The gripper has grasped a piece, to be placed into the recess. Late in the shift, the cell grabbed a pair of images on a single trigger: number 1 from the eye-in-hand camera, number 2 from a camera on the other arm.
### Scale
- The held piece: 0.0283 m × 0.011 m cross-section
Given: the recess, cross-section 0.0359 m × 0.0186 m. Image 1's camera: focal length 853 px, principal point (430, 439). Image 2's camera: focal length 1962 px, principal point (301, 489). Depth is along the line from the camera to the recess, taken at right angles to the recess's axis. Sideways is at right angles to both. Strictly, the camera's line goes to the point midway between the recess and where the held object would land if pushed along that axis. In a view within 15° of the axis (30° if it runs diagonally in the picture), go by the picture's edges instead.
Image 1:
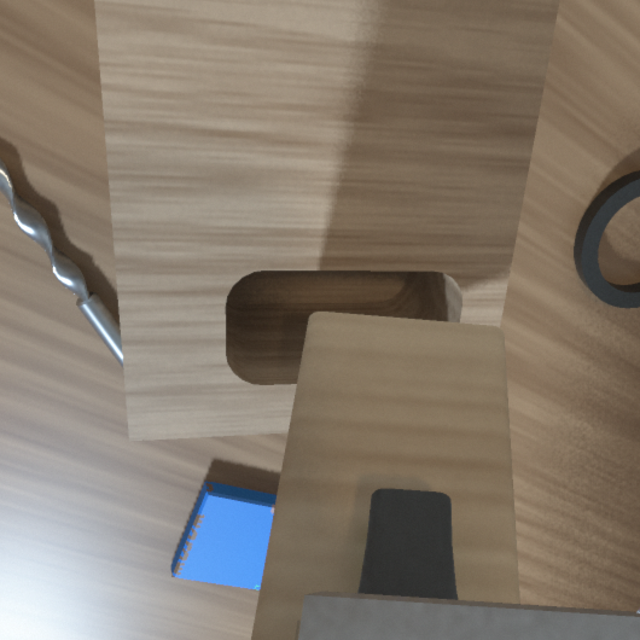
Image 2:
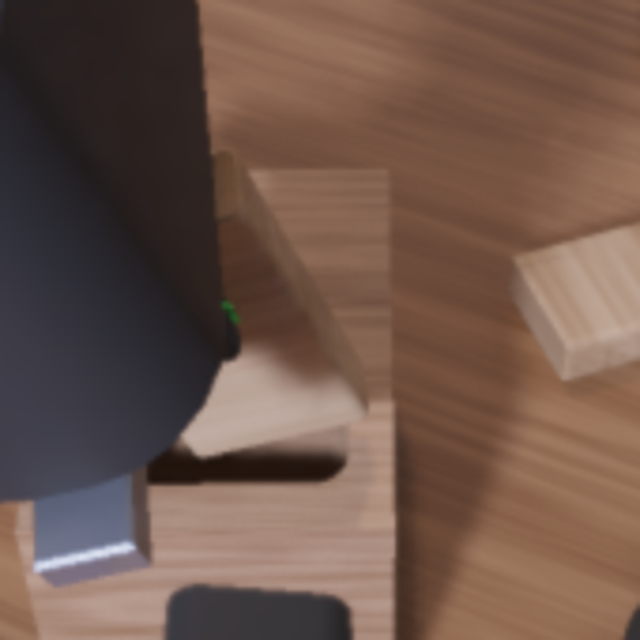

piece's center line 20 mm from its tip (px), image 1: (399, 446)
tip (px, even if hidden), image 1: (405, 345)
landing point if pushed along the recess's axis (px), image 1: (394, 325)
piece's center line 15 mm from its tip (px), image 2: (247, 364)

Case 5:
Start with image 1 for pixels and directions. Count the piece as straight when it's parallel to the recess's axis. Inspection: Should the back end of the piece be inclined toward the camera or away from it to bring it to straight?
The back end should be inclined 6° toward the camera.

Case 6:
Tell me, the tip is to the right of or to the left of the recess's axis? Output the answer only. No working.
right

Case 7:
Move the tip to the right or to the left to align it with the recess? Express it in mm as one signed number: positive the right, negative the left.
-6.6
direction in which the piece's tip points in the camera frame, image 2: [0.30, 0.40, 0.87]

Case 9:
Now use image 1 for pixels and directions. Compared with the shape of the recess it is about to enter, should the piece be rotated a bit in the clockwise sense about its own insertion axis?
Yes

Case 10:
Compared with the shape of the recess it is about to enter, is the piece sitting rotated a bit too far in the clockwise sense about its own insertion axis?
No
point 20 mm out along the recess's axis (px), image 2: (225, 349)
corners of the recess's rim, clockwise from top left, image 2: (123, 396), (348, 394), (348, 483), (114, 485)
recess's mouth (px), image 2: (233, 439)
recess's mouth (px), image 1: (347, 328)
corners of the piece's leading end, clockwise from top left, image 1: (312, 311), (502, 326), (492, 377), (312, 362)

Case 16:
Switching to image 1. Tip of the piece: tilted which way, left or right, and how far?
21° to the right

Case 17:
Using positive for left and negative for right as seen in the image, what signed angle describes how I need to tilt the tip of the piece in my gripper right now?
21°
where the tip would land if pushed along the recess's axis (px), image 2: (280, 437)
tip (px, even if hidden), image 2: (278, 409)

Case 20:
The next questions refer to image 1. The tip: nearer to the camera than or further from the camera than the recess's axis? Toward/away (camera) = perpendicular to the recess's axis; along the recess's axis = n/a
further

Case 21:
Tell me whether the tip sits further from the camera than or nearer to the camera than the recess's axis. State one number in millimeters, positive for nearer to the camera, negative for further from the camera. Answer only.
-3.3

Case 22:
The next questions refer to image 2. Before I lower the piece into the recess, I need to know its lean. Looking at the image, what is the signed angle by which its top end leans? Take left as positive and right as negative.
17°
